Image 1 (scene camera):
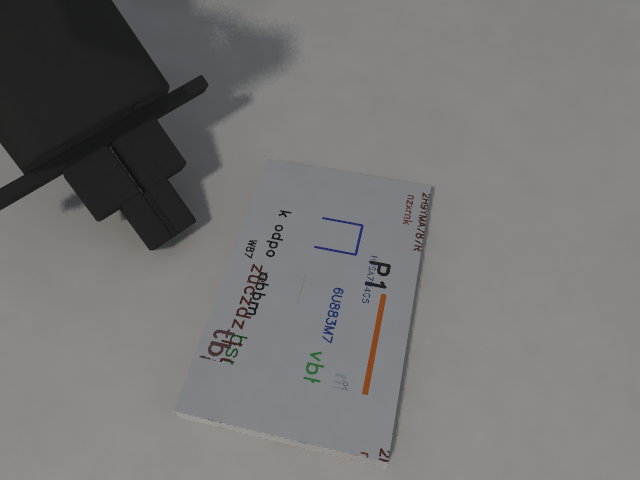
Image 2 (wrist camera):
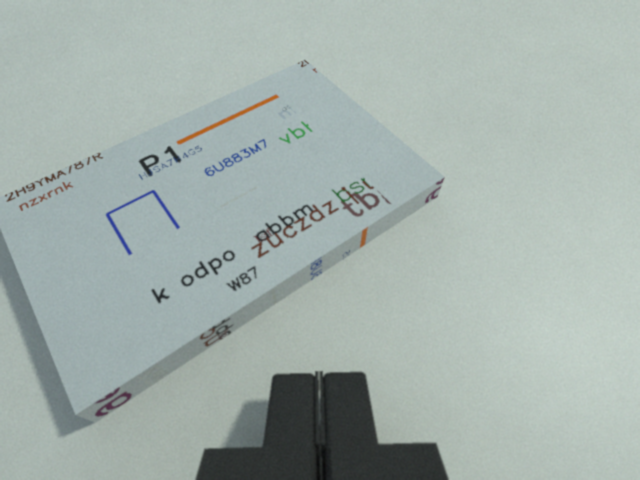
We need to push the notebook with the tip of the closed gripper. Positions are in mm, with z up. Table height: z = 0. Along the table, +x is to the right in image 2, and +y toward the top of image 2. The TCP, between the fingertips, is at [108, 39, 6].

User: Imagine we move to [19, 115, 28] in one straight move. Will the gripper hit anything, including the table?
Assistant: Yes

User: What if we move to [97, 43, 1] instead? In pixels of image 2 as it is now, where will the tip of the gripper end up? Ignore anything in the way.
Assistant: [280, 382]

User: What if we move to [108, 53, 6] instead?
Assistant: [319, 339]
